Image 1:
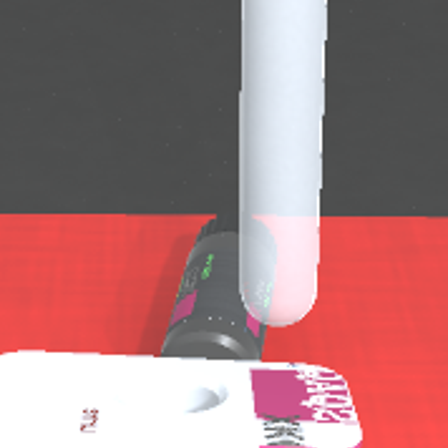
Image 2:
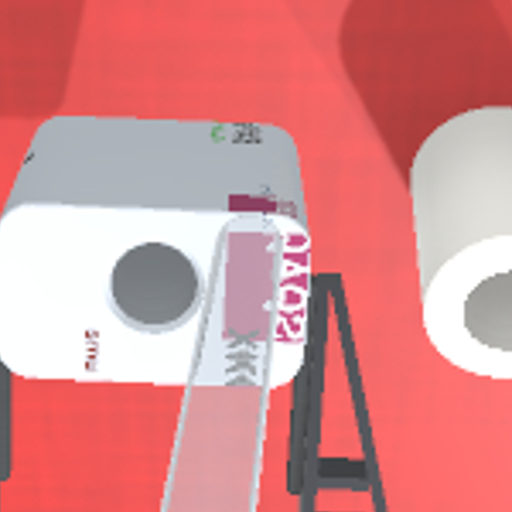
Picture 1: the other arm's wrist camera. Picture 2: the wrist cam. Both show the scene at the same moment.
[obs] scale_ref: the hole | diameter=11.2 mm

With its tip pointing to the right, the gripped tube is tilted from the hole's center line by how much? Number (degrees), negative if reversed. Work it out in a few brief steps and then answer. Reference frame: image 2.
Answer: Tip at (251, 236)
50 mm back along its center line: (221, 428)
If it were straight, that would be at (258, 392)
The difference has a component of 34.5 px to the left
At about 10.34 px/mm, that's 34.5 / 10.34 = 3.3 mm
Its rear end leans asin(3.3 / 50) = 4° that way, so its tip points to the right
Final answer: 4
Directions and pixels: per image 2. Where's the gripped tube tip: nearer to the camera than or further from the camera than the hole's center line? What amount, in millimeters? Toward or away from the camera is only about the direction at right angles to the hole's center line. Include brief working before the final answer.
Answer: Image 2: tip at (251, 236), hole at (153, 286)
Image 1: tip at (277, 322), hole at (168, 390)
Let g be the gap along the axis, d the offset away from image 2's camera, and s the offset to the right in image 2
s ≈ 11.9 mm
In image 2 it looks -7.5 mm out along the axis: 0.33 g + 0.94 d - 0.08 s = -7.5
In image 1 it looks 8.2 mm out along the axis: 0.93 g - 0.37 d = 8.2
Solving: g = 5.3 mm, d = -8.8 mm
Final answer: Nearer, 8.8 mm
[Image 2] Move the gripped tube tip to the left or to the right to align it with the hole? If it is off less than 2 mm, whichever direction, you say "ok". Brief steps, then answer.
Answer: Tip at (251, 236), hole at (153, 286)
Gap along the axis ≈ 5.2 mm
Pushed straight in, it lands at (250, 223)
Its miss has a component of 94.3 px to the right
Scale that way ≈ 7.9 px/mm
Offset = 94.3 / 7.9 = 11.9 mm
Final answer: Left
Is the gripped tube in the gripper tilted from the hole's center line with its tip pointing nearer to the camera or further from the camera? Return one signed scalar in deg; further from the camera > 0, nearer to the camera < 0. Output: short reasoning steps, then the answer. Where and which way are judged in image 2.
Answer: Tip at (251, 236)
50 mm back along its center line: (221, 428)
If it were straight, that would be at (258, 392)
The difference has a component of 38.3 px further from the camera
At about 9.51 px/mm, that's 38.3 / 9.51 = 4.0 mm
Its rear end leans asin(4.0 / 50) = 5° that way, so its tip points nearer to the camera
Final answer: -5
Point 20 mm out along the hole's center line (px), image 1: (176, 206)
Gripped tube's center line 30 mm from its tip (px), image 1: (282, 48)
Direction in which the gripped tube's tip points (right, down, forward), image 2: [0.10, -0.46, 0.88]
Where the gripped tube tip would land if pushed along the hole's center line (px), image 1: (274, 366)
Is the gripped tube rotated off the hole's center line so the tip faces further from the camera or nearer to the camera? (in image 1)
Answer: Further
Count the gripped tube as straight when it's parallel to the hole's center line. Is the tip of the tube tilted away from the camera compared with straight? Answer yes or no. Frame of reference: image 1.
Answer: yes
